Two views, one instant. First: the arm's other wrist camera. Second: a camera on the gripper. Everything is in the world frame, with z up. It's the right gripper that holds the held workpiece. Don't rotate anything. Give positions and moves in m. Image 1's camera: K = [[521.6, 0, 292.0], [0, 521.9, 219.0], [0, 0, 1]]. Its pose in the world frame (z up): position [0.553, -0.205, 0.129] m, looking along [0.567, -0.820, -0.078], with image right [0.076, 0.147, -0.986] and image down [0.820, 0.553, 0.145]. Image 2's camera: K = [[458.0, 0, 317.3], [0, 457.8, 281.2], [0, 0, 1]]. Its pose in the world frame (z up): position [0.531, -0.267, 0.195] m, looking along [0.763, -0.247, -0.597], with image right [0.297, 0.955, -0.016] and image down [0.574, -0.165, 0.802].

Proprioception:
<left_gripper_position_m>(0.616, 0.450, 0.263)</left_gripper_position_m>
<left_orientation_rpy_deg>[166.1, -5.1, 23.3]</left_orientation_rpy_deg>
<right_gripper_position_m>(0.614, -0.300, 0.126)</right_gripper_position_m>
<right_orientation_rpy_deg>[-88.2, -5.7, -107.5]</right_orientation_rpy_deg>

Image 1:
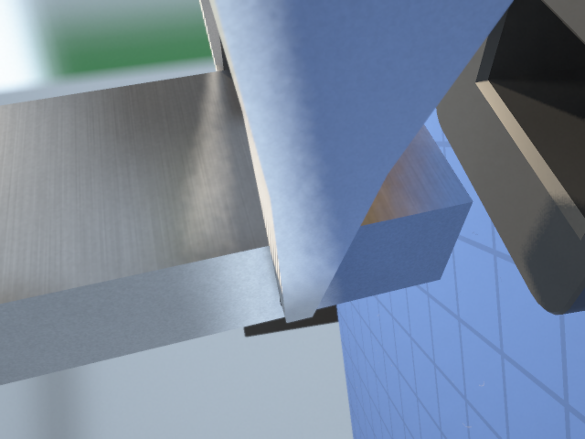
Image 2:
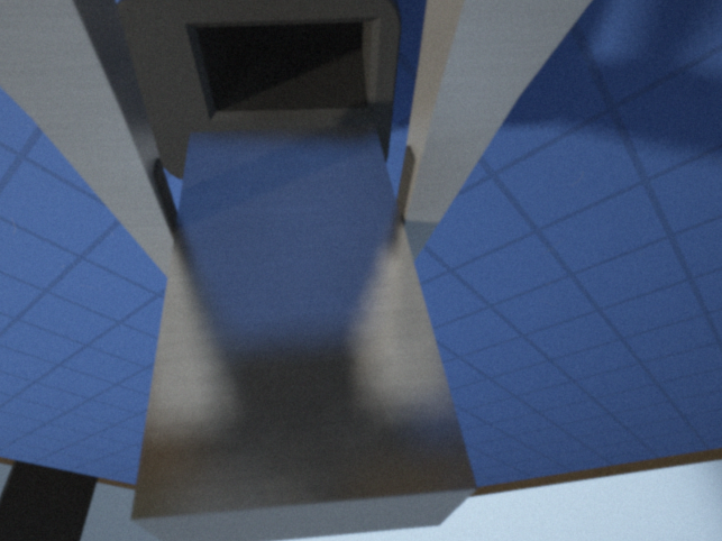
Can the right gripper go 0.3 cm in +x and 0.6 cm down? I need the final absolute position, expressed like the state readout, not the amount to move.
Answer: (0.617, -0.300, 0.120)

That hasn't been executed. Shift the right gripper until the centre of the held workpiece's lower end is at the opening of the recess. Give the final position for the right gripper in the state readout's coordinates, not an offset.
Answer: (0.602, -0.297, 0.099)
